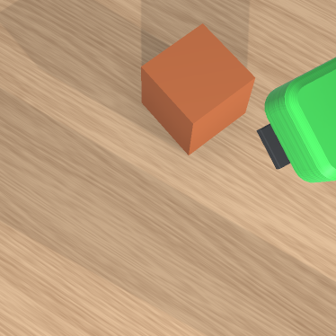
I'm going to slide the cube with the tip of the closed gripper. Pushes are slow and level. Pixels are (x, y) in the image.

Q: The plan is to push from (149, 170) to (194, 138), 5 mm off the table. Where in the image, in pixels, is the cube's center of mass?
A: (195, 90)

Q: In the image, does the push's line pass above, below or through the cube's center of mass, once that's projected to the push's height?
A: Below it

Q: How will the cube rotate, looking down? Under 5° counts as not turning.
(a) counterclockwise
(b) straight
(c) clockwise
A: a
